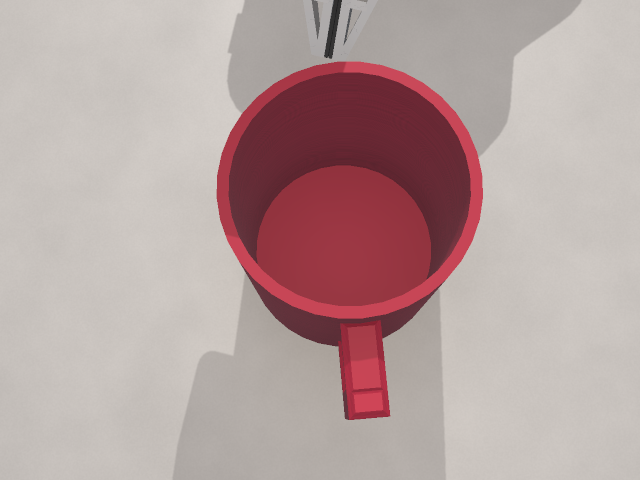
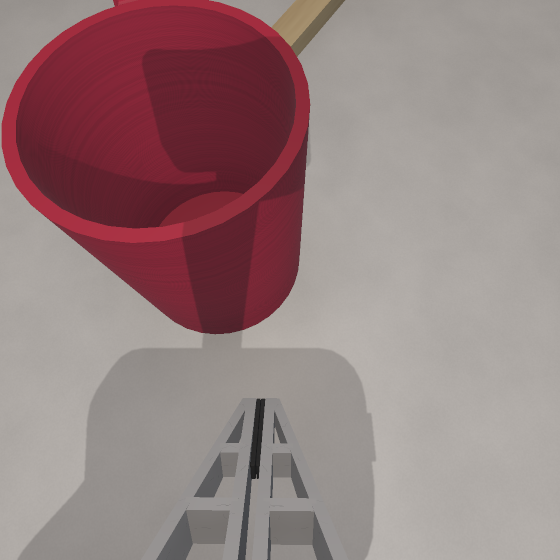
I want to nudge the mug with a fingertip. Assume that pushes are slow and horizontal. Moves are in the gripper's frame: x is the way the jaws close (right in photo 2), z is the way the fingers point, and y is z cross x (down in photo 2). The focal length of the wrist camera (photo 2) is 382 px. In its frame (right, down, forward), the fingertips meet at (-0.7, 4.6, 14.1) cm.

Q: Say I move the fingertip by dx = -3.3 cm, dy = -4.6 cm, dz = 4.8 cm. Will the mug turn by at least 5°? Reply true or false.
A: true
